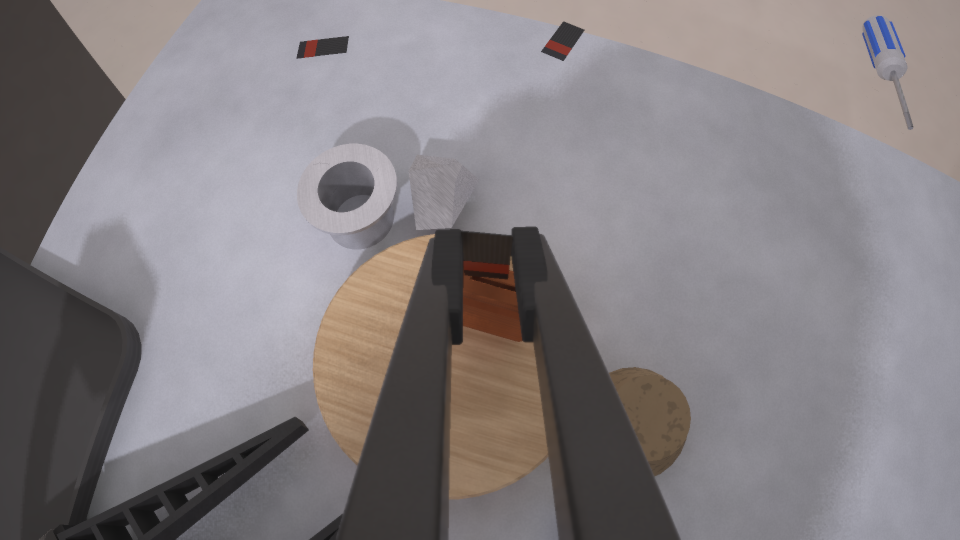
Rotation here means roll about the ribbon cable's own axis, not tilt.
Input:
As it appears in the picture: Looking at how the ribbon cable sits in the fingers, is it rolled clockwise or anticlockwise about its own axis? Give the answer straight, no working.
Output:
Clockwise
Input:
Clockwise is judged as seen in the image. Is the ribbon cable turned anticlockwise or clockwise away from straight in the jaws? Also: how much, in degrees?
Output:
Clockwise, 8°
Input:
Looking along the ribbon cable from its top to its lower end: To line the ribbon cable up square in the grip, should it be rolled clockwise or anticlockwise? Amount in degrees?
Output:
Anticlockwise, 8°
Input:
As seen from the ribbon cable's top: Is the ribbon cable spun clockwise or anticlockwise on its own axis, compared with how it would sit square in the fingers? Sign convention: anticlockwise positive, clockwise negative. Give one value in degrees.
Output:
-8
